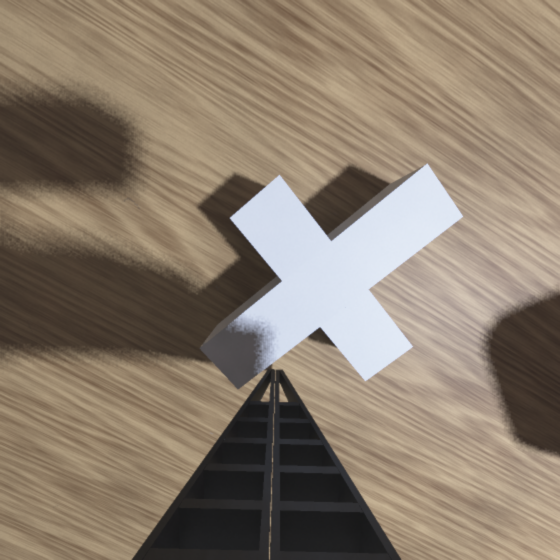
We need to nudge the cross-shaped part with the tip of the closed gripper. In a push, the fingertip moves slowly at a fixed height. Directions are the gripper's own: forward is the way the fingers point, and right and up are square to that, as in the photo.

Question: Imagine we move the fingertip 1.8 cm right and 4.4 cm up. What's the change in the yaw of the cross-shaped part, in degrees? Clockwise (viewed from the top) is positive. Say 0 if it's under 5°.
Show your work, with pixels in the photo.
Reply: The push goes from (275, 374) to (317, 285).
In the photo, it goes mostly up.
The center of mass is at (319, 279).
The push's line passes through the center of mass.
Pushing up, through the center of mass, slides it with almost no turn.
Answer: 0

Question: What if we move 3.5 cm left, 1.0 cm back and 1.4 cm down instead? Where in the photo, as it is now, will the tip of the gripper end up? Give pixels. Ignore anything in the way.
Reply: (195, 413)
